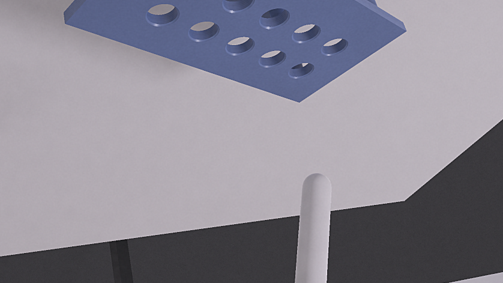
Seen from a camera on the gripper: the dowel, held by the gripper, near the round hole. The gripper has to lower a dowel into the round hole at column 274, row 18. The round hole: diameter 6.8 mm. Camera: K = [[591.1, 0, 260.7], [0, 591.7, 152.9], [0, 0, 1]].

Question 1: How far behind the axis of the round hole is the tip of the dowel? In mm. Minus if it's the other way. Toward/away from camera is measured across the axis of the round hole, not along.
8.7

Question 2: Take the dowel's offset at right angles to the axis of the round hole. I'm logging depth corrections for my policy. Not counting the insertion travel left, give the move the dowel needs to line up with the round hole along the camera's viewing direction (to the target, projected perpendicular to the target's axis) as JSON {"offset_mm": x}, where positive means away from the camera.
{"offset_mm": -8.7}

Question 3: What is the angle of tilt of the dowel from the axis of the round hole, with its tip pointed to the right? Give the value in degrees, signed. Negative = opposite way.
19

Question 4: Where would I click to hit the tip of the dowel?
(317, 174)

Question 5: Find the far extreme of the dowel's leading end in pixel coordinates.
(318, 176)

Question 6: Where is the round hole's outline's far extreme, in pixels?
(276, 27)

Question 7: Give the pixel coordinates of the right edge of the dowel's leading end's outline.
(324, 174)

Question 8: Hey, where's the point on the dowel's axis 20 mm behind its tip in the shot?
(311, 263)

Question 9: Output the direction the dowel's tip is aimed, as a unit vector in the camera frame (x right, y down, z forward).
[0.10, -0.92, 0.39]

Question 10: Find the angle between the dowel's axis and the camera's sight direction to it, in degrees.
69 degrees

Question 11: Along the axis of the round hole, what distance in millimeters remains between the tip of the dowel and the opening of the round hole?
37.0 mm

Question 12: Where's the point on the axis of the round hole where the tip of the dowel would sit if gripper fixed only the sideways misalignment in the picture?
(316, 159)
